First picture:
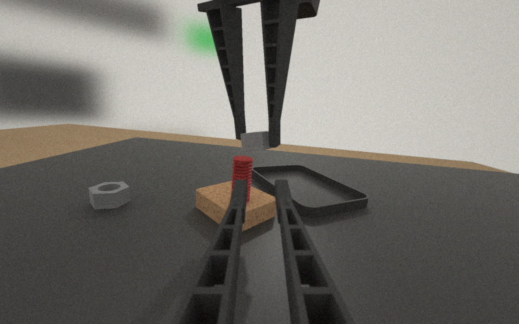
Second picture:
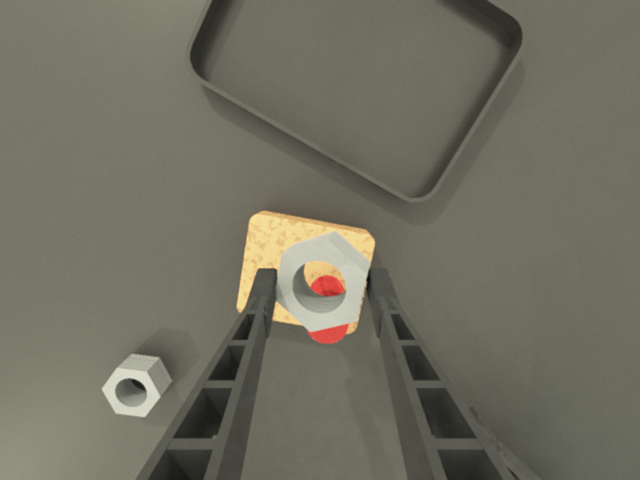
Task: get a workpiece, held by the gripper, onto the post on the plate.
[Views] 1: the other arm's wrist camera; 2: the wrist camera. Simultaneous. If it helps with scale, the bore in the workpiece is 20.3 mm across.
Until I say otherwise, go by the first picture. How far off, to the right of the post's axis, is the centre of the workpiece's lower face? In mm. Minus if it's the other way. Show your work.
Leading end at (258,148), post at (243,157)
Gap along the axis ≈ 6.4 mm
Pushed straight on, it lands at (258,154)
Its miss has a component of 14.7 px to the right
Scale that way ≈ 0.99 px/mm
Offset = 14.7 / 0.99 = 14.8 mm
So: 14.8
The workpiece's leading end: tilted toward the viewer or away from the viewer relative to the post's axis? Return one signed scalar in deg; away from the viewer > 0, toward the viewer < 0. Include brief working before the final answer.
If it were straight, the workpiece would be seen about 79° from end-on
It's seen about 84° from end-on
Its tail end leans 84 - 79 = 5° away from the viewer, so its leading end points toward the viewer
So: -5
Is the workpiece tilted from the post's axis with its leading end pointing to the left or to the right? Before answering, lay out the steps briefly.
Leading end at (258,148)
10 mm back along its center line: (257,139)
If it were straight, that would be at (259,139)
The difference has a component of 1.8 px to the left
At about 0.96 px/mm, that's 1.8 / 0.96 = 1.9 mm
Its tail end leans asin(1.9 / 10) = 11° that way, so its leading end points to the right
So: Right
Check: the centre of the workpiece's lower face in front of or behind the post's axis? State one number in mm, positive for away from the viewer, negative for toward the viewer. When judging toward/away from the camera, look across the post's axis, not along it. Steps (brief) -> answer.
The first picture: leading end at (258,148), post at (243,157)
The second picture: leading end at (327,273), post at (327,324)
Let g be the gap along the axis, d the offset away from the first picture's camera, and s the offset to the right in the first picture
s ≈ 14.8 mm
In the first picture it looks 11.1 mm out along the axis: 0.97 g + 0.24 d - 0.01 s = 11.1
In the second picture it looks -20.4 mm out along the axis: 0.42 g - 0.75 d - 0.51 s = -20.4
Solving: g = 6.5 mm, d = 20.8 mm
So: 20.8
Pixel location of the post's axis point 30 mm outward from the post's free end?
(245,126)
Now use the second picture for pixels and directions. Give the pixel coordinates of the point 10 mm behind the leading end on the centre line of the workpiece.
(322,281)
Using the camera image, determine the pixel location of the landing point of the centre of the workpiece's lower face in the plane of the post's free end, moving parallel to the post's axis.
(327,269)
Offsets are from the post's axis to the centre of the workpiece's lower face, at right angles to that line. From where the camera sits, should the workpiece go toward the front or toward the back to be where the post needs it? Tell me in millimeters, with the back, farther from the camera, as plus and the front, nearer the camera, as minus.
+25.4 mm
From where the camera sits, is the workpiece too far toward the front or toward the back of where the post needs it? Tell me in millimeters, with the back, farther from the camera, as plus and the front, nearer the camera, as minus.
-25.4 mm
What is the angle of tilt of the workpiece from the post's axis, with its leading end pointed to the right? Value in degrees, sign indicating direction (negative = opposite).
12
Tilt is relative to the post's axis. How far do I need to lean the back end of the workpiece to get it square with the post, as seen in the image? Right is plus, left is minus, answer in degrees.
12°
